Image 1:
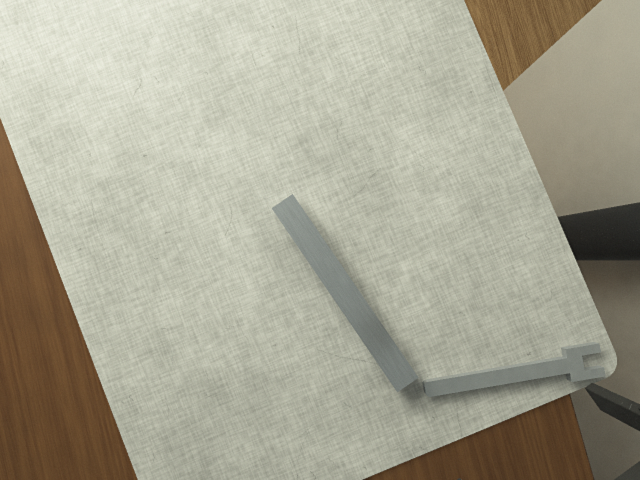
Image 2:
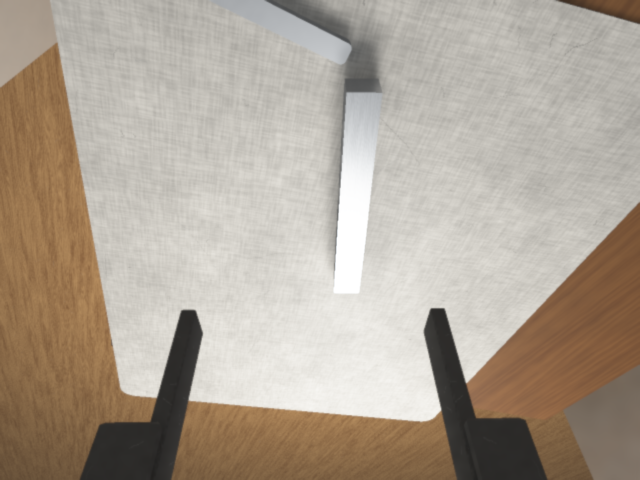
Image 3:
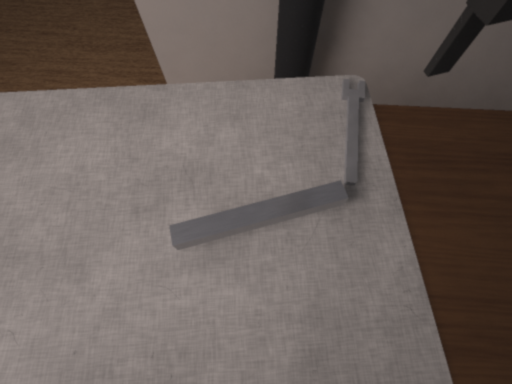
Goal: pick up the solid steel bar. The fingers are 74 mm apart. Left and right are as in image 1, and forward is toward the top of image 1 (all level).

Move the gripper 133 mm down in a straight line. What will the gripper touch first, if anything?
Nothing
